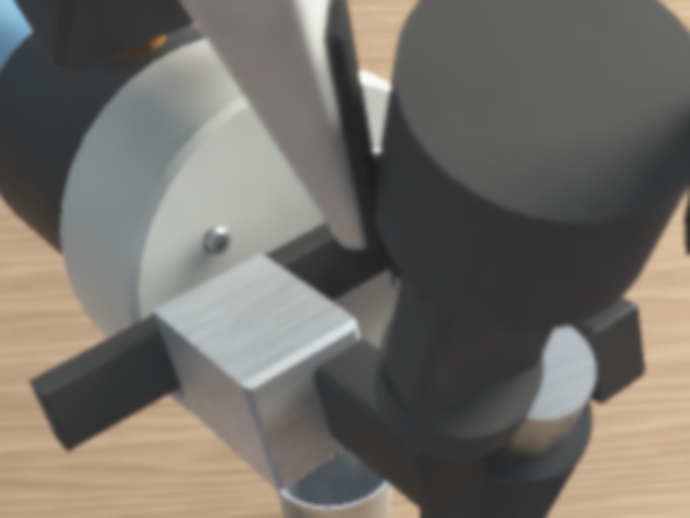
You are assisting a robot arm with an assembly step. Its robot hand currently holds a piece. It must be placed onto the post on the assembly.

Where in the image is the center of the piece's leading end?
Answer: [453, 384]
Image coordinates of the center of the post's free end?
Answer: [541, 367]
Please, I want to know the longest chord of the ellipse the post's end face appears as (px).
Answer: 111 px
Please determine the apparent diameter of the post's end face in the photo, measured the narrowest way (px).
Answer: 101 px
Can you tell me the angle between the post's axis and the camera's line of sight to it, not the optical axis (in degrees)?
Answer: 24.2°
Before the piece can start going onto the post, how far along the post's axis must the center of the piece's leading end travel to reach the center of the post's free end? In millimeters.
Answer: 3.0 mm
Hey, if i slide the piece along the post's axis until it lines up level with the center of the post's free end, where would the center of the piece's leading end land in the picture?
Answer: [451, 392]
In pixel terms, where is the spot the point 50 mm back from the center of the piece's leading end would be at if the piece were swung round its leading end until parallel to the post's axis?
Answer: [500, 210]
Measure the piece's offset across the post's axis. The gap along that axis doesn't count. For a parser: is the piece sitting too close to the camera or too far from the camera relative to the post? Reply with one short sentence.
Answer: It is too close to the camera.
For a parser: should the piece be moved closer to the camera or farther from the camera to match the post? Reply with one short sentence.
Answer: It should be moved farther from the camera.
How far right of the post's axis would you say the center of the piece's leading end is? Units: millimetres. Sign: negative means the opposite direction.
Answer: -10.9
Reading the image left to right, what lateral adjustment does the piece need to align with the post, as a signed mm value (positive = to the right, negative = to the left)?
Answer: +10.9 mm
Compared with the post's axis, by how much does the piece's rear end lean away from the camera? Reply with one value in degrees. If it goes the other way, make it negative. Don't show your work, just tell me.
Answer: 3.2
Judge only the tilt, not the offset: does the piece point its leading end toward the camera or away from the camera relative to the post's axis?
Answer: toward
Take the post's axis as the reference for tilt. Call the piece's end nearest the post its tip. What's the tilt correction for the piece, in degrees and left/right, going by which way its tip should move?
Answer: 1.6° right
